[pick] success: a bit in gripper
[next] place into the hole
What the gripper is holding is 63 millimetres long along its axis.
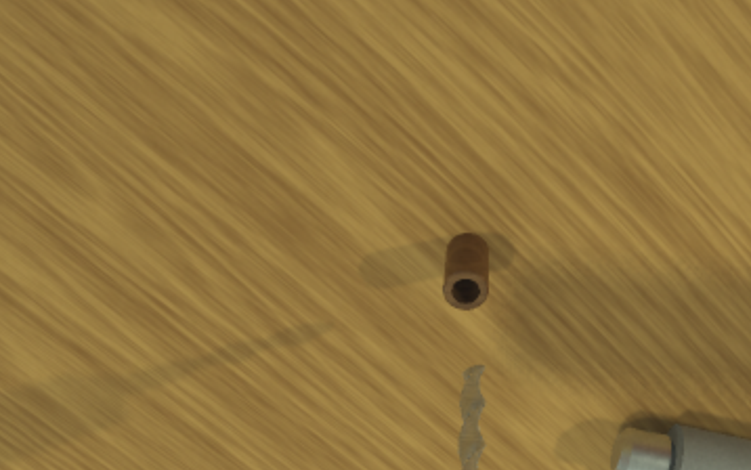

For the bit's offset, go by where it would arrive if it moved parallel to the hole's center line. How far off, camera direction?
10.7 mm too far from the camera.
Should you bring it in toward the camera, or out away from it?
In toward the camera
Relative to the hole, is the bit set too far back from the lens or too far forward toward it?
Too far back from the lens, 10.7 mm.
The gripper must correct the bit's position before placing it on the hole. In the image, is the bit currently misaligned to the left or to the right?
To the right
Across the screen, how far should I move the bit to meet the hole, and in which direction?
2.3 mm to the left
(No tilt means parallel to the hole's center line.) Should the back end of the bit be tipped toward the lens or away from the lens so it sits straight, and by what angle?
Toward the lens, 2.2°
